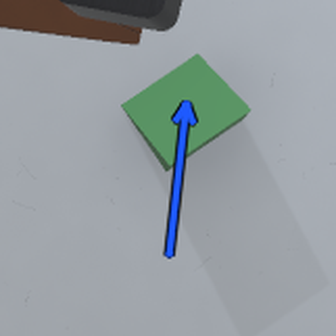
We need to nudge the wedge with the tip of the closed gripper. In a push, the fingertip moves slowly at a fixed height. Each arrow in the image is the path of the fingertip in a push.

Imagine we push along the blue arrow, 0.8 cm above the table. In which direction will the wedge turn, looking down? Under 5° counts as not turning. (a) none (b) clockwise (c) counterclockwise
b
